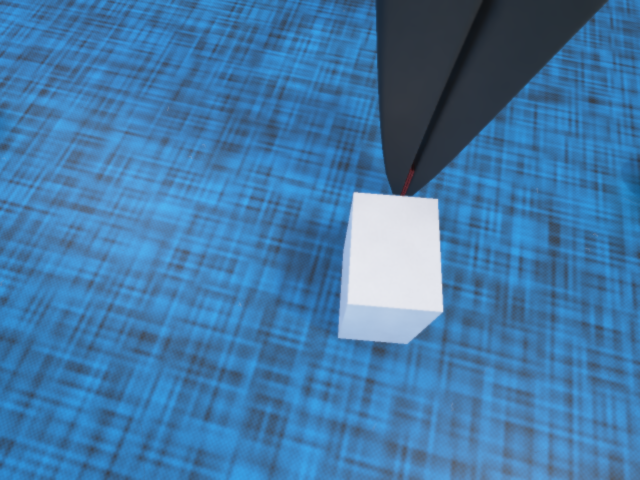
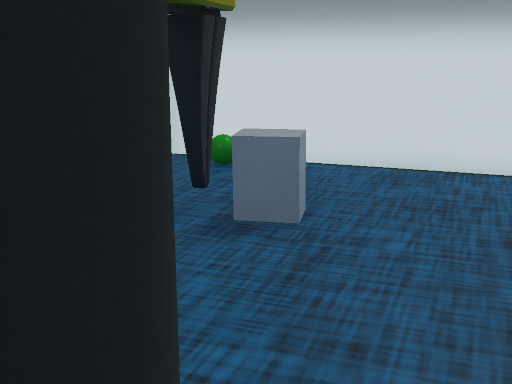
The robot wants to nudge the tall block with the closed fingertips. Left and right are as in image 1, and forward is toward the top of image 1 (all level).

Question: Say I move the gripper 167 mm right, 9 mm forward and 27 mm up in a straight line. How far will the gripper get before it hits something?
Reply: All the way
